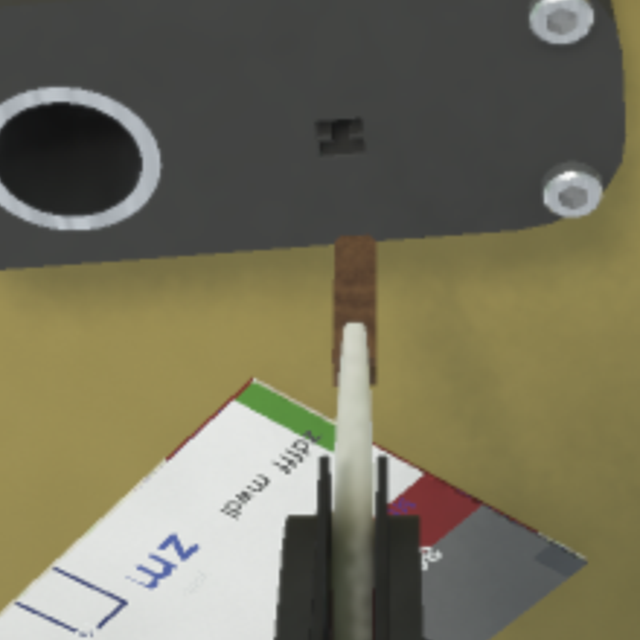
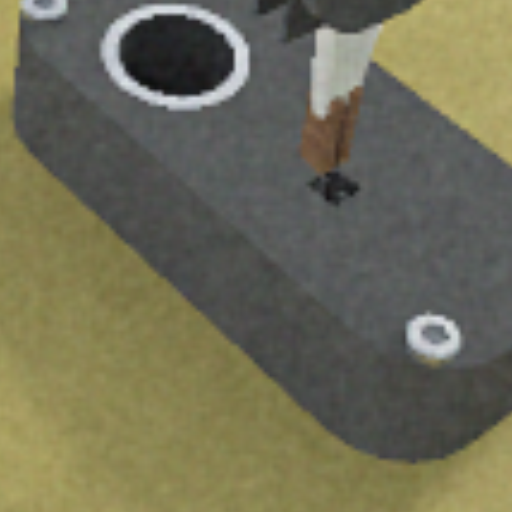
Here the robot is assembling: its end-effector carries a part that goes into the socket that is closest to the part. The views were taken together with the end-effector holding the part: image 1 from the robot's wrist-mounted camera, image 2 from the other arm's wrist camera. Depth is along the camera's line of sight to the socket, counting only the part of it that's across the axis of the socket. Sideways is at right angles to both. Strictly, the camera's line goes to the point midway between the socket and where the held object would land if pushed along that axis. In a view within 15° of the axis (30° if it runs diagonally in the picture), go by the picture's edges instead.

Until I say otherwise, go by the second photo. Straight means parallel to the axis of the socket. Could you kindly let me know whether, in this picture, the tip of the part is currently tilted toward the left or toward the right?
The tip is tilted toward the right.

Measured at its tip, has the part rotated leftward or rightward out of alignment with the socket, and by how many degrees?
Rightward, 2°

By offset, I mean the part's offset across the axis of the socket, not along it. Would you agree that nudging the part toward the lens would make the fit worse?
Yes

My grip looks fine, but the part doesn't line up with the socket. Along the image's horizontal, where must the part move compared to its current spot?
To the right of it.

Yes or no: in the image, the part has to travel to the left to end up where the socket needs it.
No

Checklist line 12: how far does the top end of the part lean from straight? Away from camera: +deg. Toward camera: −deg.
-4°

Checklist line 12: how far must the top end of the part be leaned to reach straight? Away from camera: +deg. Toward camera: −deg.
4°

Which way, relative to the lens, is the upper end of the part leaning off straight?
Toward the lens
